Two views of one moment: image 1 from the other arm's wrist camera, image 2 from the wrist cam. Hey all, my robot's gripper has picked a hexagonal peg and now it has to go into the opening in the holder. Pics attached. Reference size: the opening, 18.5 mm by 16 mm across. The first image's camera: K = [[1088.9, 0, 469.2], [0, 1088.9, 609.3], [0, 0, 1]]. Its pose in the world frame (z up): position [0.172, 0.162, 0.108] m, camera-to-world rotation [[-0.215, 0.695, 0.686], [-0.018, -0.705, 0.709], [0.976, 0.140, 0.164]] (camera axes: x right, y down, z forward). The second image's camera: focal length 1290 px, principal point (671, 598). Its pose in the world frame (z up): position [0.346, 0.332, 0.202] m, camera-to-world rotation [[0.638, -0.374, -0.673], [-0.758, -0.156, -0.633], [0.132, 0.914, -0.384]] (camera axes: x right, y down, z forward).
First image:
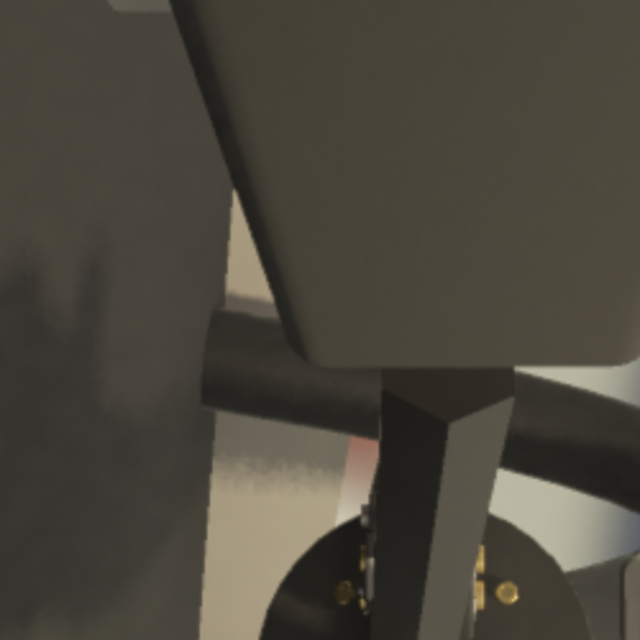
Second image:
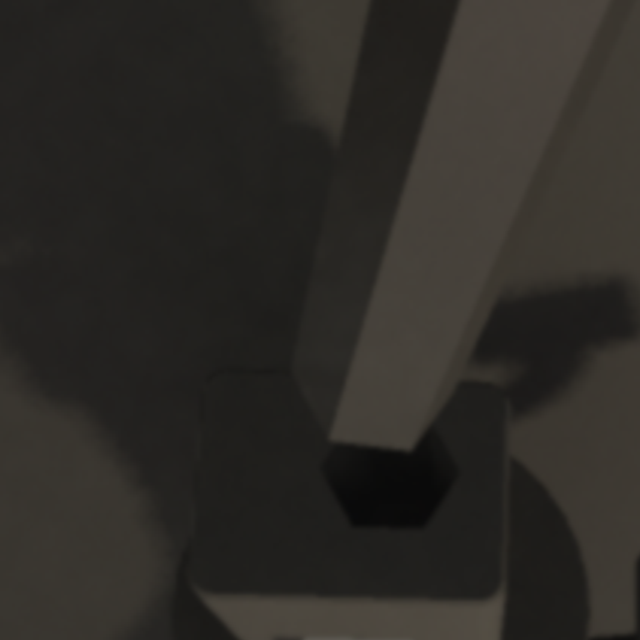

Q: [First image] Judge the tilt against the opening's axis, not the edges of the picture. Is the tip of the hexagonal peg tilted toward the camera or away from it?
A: away
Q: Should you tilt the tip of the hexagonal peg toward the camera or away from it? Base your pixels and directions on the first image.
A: toward
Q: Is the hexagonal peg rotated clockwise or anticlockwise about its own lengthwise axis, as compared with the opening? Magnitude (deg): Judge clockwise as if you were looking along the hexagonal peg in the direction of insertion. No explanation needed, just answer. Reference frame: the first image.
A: 0 deg
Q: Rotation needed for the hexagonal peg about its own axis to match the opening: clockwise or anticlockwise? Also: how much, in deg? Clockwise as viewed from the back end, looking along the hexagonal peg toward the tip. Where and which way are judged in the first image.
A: 0 deg
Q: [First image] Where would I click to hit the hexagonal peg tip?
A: (449, 361)
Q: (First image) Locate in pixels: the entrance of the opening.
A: (443, 207)
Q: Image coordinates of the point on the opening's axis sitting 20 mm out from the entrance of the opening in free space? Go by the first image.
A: (448, 317)
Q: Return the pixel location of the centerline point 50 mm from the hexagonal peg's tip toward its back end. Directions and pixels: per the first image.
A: (422, 563)
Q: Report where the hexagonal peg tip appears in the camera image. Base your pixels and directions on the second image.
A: (373, 382)
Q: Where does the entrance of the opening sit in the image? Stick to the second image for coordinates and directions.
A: (390, 470)
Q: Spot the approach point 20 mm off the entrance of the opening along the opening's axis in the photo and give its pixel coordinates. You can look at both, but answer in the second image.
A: (379, 417)
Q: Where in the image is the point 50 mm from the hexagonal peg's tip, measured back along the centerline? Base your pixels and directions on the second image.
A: (475, 82)
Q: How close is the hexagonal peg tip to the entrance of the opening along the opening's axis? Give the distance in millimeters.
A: 31 mm
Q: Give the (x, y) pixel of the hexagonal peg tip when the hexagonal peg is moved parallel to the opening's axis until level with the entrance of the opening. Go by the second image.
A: (390, 470)
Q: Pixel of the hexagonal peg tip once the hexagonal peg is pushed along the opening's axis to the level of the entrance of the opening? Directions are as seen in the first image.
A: (443, 207)
